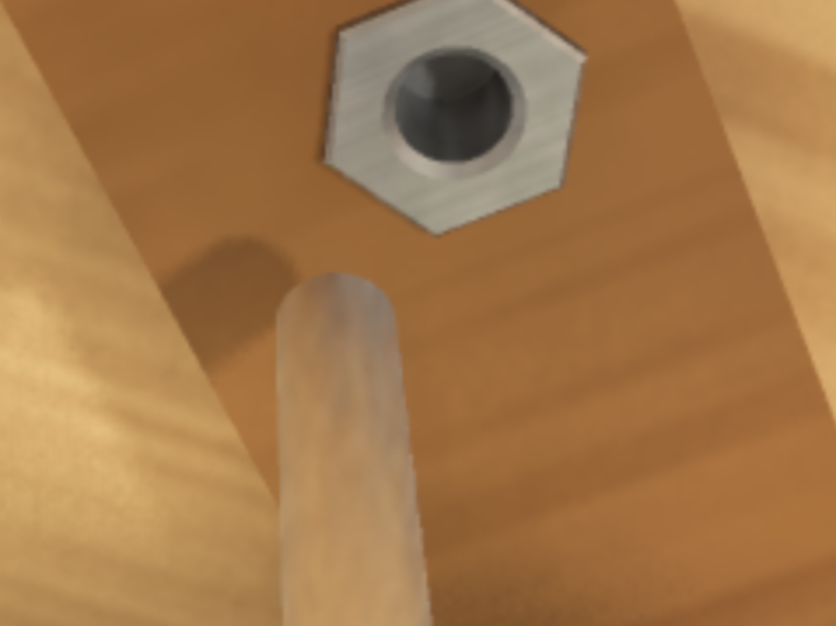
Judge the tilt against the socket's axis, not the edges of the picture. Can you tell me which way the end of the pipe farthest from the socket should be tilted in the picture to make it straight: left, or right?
Left
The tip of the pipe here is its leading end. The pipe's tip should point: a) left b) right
b
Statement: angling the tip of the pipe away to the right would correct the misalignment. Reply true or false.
true
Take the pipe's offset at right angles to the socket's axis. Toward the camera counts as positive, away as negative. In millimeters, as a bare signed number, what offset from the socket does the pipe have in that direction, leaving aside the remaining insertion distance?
-8
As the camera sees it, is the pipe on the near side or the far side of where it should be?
the far side
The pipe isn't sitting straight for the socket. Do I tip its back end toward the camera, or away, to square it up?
Toward
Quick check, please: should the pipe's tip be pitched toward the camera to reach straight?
No
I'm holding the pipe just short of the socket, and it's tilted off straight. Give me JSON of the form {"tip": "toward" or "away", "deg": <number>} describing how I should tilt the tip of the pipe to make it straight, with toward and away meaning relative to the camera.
{"tip": "away", "deg": 2}
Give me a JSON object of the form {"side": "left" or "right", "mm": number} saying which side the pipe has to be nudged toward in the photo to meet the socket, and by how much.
{"side": "right", "mm": 8}
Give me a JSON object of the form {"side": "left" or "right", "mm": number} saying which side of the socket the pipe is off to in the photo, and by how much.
{"side": "left", "mm": 8}
